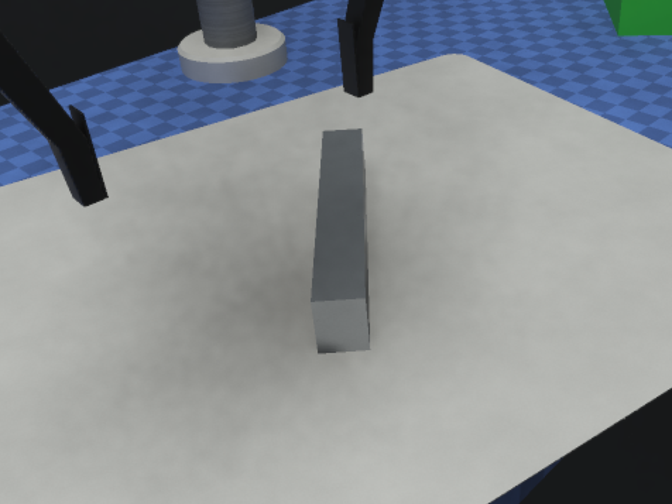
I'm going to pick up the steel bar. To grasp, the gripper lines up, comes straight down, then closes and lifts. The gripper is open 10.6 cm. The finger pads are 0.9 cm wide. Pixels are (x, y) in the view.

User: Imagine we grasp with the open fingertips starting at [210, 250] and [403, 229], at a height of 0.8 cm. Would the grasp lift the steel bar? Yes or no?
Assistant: Yes
